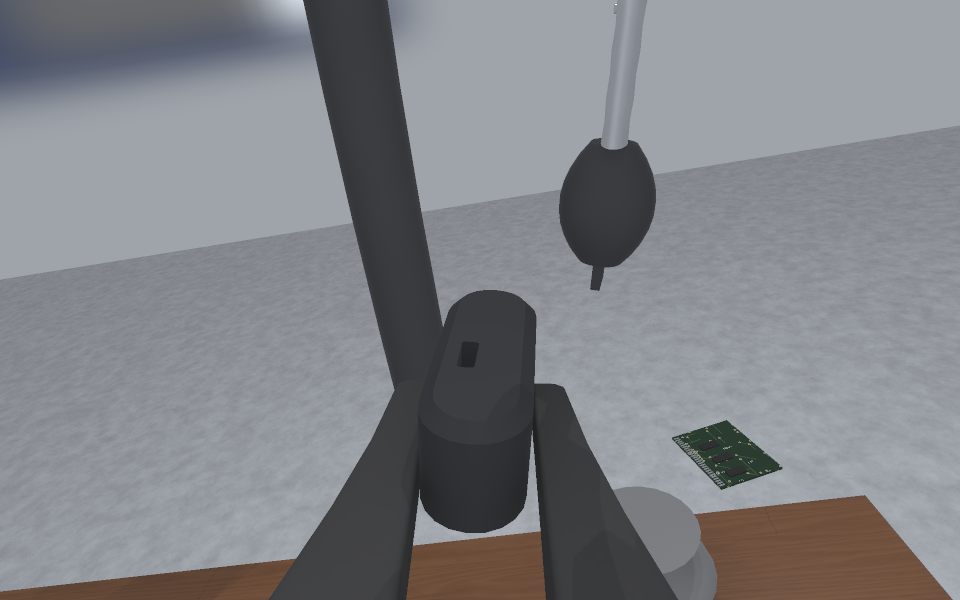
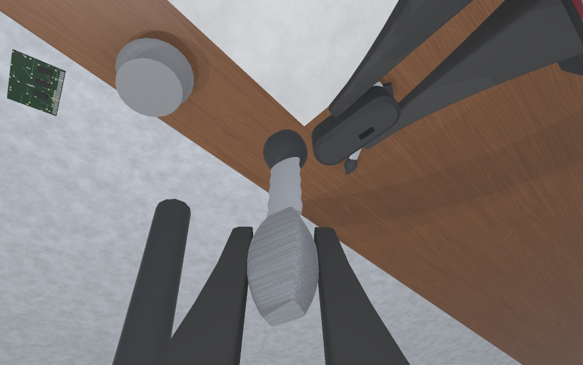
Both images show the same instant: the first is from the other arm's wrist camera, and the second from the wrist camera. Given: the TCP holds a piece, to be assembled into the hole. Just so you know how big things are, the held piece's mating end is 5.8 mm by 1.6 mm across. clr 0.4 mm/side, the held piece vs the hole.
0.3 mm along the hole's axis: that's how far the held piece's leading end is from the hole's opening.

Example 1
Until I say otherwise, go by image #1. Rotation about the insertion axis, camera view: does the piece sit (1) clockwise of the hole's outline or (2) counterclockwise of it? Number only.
1

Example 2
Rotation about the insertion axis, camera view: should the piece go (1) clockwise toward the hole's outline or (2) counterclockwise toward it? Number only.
2

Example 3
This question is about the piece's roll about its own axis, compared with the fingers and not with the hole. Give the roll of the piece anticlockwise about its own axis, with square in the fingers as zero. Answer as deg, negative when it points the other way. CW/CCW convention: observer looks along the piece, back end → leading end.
28.9

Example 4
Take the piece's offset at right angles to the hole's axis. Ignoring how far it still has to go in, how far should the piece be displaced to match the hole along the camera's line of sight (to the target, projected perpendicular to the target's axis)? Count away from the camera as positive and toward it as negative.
-26 mm

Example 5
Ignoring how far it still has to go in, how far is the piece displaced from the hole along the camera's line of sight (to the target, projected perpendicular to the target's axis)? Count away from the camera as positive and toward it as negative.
+26 mm

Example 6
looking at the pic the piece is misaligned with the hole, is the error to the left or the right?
to the right
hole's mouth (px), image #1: (468, 354)
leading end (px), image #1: (596, 283)
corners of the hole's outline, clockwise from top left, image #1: (462, 341), (479, 342), (474, 367), (456, 366)
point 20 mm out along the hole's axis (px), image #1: (470, 215)
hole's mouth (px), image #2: (366, 133)
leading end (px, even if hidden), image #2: (285, 136)
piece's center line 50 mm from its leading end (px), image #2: (284, 209)
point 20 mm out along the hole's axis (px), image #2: (377, 156)
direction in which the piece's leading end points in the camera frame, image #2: [-0.01, -0.52, 0.86]
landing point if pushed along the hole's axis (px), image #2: (285, 135)
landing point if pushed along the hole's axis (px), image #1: (596, 285)
